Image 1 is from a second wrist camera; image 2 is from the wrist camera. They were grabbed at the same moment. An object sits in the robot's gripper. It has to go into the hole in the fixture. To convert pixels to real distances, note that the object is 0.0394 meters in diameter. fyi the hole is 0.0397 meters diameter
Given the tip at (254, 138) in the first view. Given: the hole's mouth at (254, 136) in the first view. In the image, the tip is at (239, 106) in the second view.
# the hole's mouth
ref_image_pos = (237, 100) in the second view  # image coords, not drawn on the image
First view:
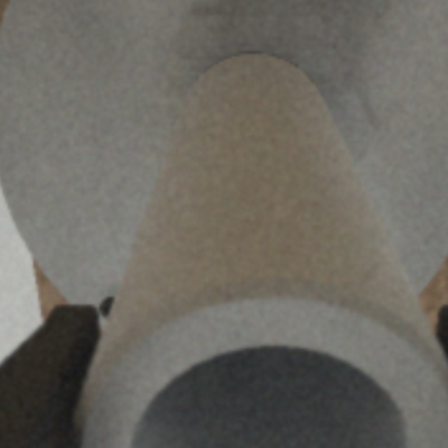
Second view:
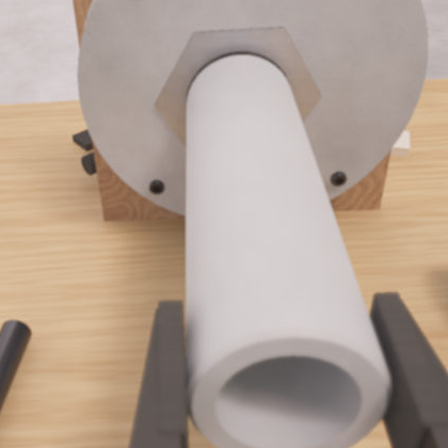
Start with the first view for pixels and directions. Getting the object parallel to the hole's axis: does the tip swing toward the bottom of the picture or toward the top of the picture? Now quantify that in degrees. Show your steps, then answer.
Tip at (254, 138)
50 mm back along its center line: (257, 197)
If it were straight, that would be at (250, 180)
The difference has a component of 17.1 px toward the bottom of the picture
At about 5.18 px/mm, that's 17.1 / 5.18 = 3.3 mm
Its rear end leans asin(3.3 / 50) = 4° that way, so its tip points toward the top of the picture
So: 4 degrees down
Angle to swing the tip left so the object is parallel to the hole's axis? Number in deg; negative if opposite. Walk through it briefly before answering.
Tip at (254, 138)
50 mm back along its center line: (257, 197)
If it were straight, that would be at (250, 180)
The difference has a component of 7.1 px right
At about 5.05 px/mm, that's 7.1 / 5.05 = 1.4 mm
Its rear end leans asin(1.4 / 50) = 2° that way, so its tip points left
So: -2
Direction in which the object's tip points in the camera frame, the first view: [-0.03, -0.55, 0.84]
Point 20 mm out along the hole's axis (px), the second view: (243, 127)
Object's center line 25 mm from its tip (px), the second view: (244, 136)
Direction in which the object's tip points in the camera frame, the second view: [0.04, -0.57, 0.82]
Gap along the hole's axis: 4.3 mm
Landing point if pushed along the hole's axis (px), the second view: (238, 101)
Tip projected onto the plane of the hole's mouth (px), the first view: (254, 135)
